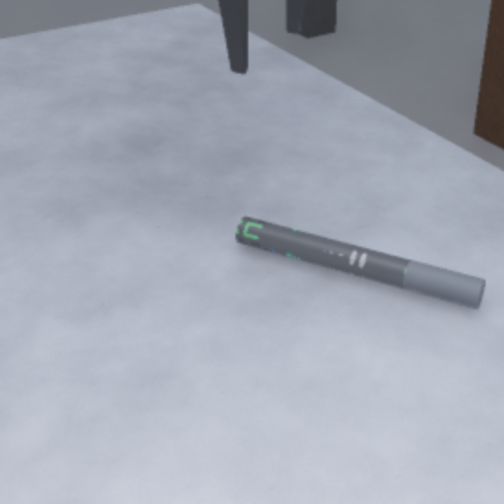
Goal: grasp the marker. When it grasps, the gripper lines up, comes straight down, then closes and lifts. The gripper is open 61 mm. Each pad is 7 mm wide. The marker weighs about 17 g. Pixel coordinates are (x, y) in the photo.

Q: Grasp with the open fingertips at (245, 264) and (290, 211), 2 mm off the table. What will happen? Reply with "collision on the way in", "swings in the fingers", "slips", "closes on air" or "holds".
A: holds
